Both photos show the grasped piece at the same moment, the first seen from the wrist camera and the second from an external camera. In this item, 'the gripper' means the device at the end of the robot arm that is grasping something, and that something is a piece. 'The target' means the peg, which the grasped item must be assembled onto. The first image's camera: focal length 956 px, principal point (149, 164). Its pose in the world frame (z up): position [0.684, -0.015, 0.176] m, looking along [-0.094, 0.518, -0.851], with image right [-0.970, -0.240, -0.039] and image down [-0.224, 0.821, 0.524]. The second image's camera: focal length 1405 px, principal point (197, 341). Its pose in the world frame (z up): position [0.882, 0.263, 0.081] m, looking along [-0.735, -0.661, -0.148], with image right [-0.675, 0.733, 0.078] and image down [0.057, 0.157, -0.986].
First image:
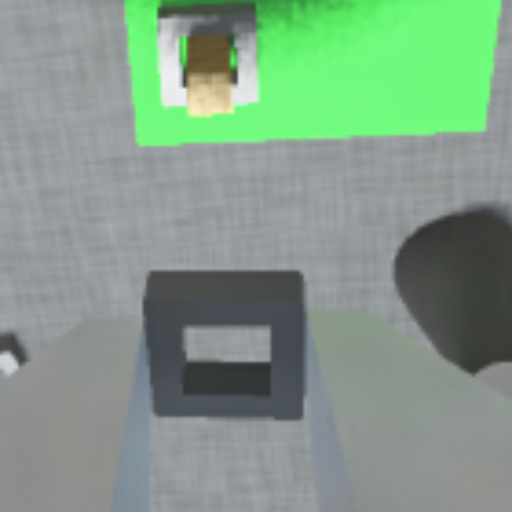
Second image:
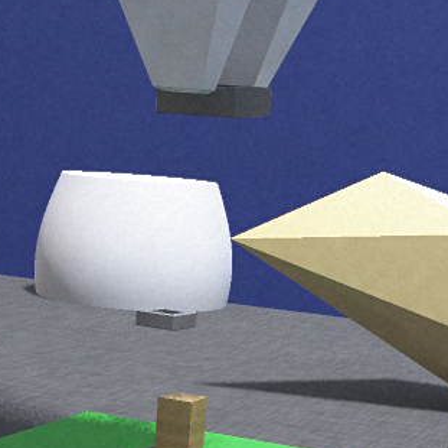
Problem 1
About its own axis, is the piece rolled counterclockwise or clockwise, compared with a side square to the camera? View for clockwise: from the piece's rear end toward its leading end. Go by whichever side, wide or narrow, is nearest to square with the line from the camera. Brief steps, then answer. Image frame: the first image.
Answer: Across its leading end, its midline runs from (152, 327) to (303, 329)
Square to the camera, that would run from (152, 323) to (303, 334)
So it's rolled about 4° counterclockwise
=> Counterclockwise
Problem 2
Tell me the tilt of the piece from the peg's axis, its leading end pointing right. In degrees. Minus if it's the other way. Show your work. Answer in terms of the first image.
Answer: Leading end at (227, 328)
10 mm back along its center line: (224, 386)
If it were straight, that would be at (229, 386)
The difference has a component of 5.7 px left
At about 8.63 px/mm, that's 5.7 / 8.63 = 0.7 mm
Its rear end leans asin(0.7 / 10) = 4° that way, so its leading end points right
=> +4
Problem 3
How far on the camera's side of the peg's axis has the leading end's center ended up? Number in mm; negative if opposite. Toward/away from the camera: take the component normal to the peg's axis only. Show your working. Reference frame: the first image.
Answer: The first image: leading end at (227, 328), peg at (209, 94)
The second image: leading end at (213, 114), peg at (182, 396)
Let g be the gap along the axis, d the offset away from the first image's camera, and s the offset to the right in the first image
s ≈ 1.3 mm
In the first image it looks 29.3 mm out along the axis: 0.46 g + 0.89 d - 0.01 s = 29.3
In the second image it looks 59.9 mm out along the axis: 0.98 g - 0.08 d + 0.17 s = 59.9
Solving: g = 61.0 mm, d = 1.4 mm
=> -1.4
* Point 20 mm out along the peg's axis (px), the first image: (211, 152)
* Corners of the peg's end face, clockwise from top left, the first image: (185, 75), (231, 73), (232, 113), (188, 115)
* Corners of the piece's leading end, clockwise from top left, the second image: (153, 112), (192, 110), (271, 116), (236, 118)
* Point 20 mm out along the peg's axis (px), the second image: (190, 305)
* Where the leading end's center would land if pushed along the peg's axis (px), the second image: (191, 397)
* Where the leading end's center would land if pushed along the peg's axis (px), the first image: (217, 101)
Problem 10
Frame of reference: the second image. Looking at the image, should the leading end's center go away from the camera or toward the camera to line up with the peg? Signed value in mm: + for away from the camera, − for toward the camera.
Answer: -0.6
